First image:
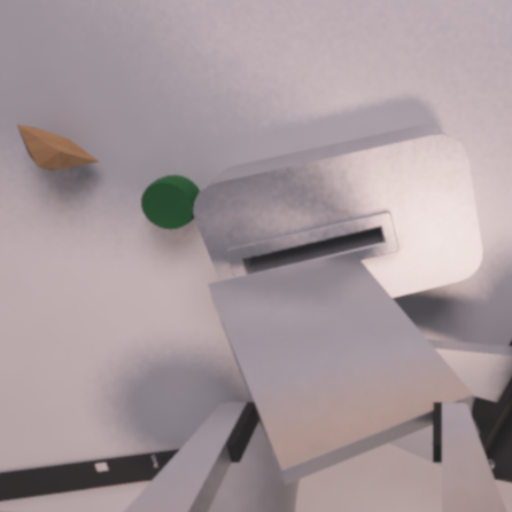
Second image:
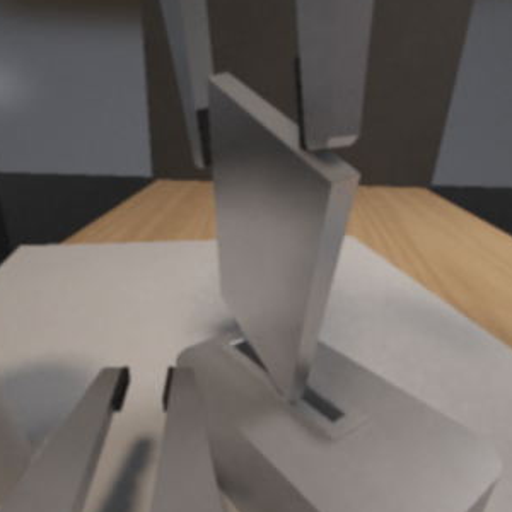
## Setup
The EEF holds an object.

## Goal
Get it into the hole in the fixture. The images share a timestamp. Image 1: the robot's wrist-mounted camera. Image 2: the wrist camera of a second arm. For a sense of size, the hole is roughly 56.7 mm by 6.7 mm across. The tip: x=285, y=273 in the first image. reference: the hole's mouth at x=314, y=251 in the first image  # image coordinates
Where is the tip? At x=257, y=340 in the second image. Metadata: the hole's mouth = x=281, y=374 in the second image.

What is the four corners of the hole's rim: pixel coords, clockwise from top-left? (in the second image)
x=231, y=343, x=243, y=339, x=346, y=413, x=332, y=421

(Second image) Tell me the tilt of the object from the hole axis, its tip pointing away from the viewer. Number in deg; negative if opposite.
24

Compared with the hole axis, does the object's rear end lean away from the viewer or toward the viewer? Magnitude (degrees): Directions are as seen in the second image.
24° toward

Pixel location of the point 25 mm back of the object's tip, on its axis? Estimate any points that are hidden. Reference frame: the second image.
x=259, y=300

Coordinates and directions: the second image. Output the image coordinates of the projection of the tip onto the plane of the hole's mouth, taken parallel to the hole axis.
x=256, y=361

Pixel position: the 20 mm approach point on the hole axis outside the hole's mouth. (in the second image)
x=285, y=330

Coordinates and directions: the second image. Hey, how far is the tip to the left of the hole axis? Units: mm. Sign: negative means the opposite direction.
10.4

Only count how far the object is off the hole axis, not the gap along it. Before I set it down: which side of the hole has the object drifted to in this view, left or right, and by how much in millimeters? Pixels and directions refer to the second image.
Left, 10.4 millimeters

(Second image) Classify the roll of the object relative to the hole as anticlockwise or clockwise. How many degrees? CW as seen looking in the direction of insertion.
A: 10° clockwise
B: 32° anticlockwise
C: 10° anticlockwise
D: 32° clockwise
A

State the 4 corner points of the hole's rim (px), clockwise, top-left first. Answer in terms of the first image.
x=242, y=259, x=380, y=227, x=384, y=242, x=247, y=275

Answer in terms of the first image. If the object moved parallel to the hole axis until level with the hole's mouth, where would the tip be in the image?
x=287, y=264

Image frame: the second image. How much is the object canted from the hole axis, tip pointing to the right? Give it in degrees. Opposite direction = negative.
-1

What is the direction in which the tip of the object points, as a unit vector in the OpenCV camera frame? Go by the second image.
[0.04, 0.66, 0.75]

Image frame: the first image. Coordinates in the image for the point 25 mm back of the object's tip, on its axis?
x=307, y=308

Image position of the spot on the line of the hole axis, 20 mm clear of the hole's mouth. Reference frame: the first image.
x=313, y=267

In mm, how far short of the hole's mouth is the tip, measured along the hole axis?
10.3 mm

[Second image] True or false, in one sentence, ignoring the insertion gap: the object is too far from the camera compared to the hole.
True, it is too far from the camera.
